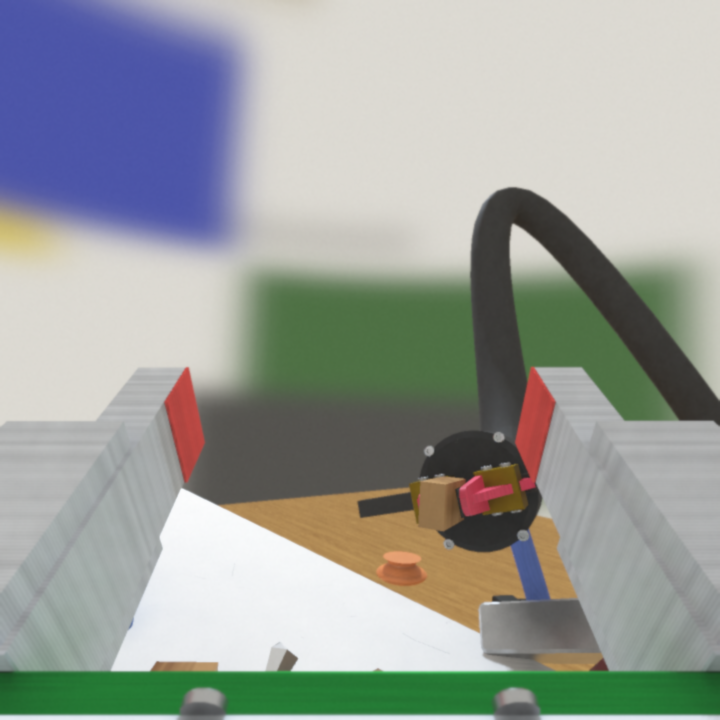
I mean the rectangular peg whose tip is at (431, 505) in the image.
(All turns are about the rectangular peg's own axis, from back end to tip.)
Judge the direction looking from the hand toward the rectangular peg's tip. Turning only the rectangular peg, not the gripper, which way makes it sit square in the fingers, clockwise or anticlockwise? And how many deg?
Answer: 15° clockwise
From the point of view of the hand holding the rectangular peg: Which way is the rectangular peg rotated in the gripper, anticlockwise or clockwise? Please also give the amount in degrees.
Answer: 15° anticlockwise
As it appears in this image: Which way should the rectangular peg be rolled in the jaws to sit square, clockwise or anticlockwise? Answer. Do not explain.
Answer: anticlockwise
